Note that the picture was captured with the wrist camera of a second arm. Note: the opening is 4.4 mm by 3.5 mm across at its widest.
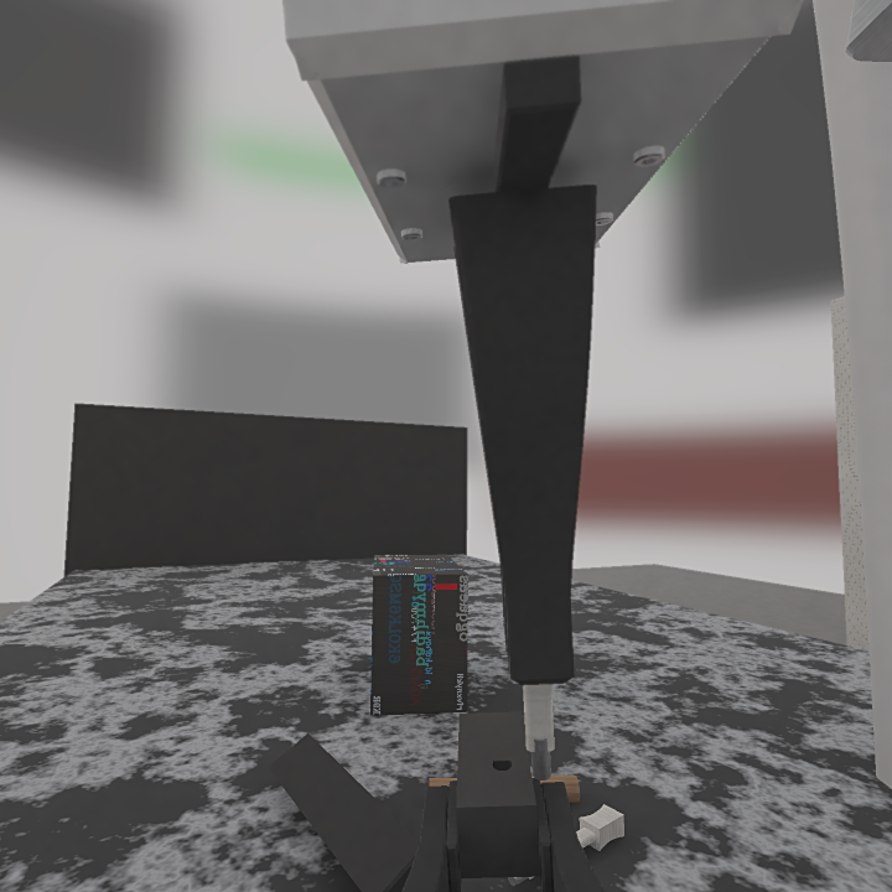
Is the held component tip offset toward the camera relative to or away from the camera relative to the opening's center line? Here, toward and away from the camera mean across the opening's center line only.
Toward

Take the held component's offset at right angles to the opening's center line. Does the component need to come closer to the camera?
No.

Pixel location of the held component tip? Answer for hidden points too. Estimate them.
x=541, y=774

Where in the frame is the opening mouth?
x=502, y=764

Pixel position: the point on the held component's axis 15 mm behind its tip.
x=538, y=710

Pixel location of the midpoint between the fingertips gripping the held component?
x=536, y=661

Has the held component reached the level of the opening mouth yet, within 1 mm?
Yes

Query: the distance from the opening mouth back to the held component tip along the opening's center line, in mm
0.1 mm

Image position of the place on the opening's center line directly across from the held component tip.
x=502, y=763

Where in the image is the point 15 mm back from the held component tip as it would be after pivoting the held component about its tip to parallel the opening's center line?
x=538, y=710

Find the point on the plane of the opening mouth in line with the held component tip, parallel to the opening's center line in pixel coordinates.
x=541, y=774
